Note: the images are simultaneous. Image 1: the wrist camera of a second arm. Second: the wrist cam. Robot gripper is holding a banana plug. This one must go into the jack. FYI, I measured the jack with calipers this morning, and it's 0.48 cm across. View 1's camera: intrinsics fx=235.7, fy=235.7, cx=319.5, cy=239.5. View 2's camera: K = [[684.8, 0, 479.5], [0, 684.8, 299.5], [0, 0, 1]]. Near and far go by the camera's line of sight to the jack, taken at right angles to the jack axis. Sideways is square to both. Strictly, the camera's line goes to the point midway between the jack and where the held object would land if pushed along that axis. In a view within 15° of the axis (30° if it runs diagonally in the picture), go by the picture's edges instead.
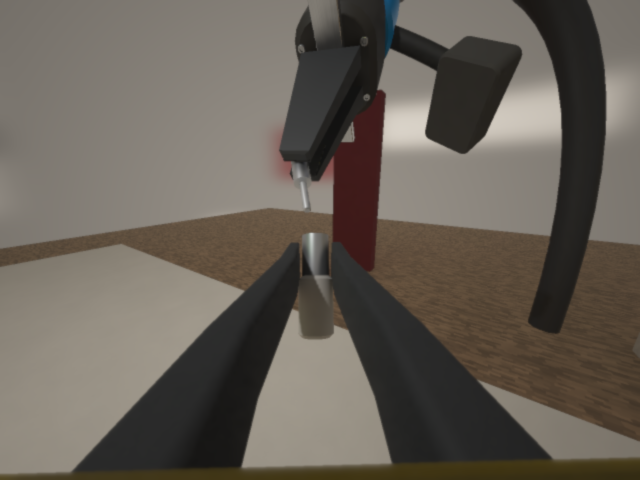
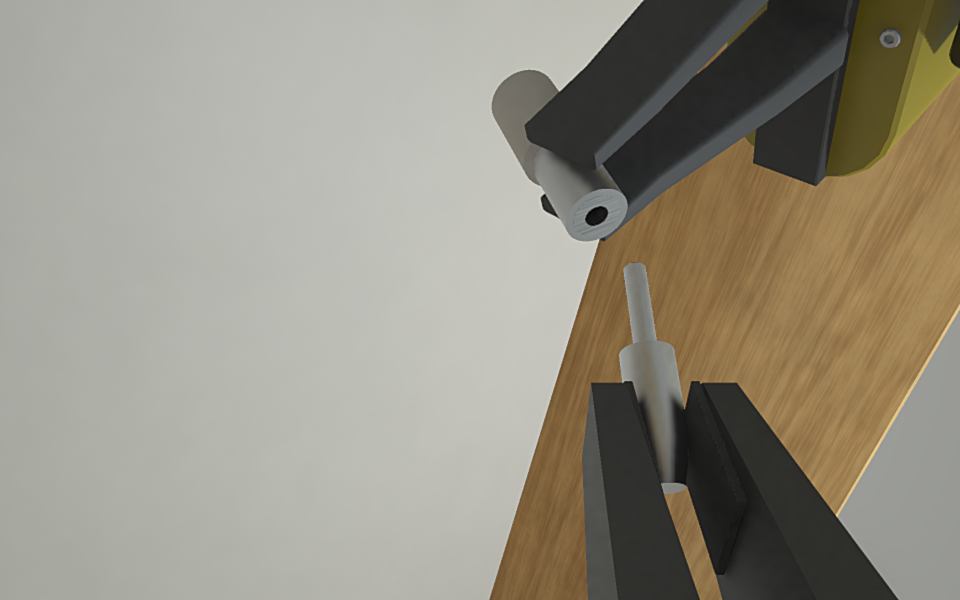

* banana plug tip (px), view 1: (307, 210)
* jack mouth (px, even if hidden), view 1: (315, 235)
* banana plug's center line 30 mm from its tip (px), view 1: (300, 167)
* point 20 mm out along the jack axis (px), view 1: (315, 196)
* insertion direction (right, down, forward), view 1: [0.01, 0.98, -0.21]
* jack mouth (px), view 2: (596, 215)
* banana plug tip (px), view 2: (634, 266)
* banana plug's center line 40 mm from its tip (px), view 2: (664, 480)
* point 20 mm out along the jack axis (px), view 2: (642, 287)
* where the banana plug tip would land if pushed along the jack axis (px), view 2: (608, 226)
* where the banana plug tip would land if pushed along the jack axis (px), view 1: (307, 235)
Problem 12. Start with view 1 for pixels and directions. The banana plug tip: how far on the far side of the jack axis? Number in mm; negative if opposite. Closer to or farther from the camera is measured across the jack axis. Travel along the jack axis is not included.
-2
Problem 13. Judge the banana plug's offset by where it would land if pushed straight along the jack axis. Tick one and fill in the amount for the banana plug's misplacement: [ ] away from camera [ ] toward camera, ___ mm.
Toward camera, 2 mm
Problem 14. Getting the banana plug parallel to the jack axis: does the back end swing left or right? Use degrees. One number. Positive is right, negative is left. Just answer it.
7.6
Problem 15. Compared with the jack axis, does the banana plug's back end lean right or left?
left
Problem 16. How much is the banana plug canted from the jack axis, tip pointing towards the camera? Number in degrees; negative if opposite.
18.6
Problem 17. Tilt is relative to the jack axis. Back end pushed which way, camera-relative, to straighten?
Toward the camera.
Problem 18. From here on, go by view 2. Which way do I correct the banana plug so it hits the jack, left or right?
left
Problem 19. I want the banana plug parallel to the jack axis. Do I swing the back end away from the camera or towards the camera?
towards
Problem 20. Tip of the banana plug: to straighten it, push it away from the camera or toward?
Away
